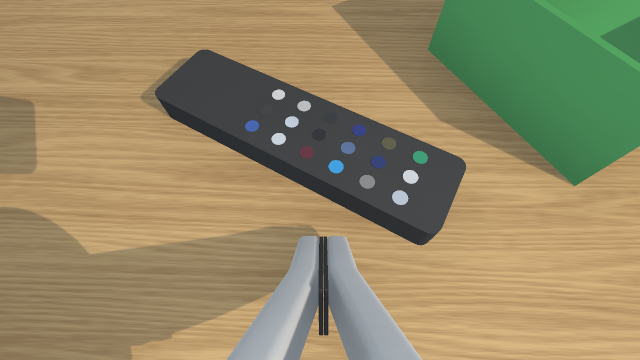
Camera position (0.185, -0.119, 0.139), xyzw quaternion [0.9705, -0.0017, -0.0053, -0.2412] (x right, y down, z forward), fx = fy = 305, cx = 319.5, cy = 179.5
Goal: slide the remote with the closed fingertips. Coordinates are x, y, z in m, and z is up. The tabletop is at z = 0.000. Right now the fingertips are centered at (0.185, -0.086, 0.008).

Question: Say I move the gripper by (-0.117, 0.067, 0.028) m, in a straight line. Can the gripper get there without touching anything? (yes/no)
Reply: yes
